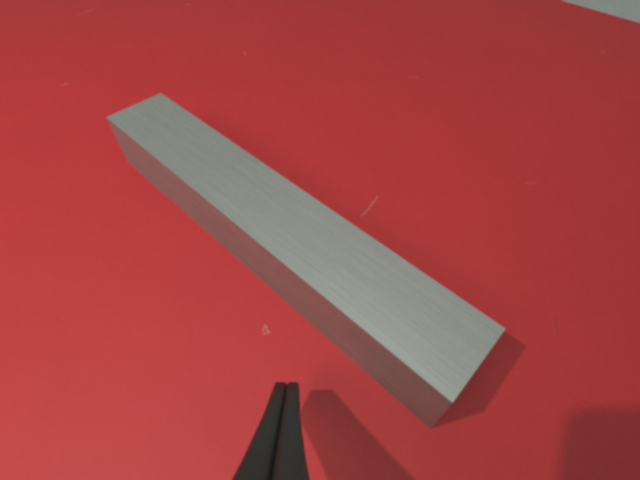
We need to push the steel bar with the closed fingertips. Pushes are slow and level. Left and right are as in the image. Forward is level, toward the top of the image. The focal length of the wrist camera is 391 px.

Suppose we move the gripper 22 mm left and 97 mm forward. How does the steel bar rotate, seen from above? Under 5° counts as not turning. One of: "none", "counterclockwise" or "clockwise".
none
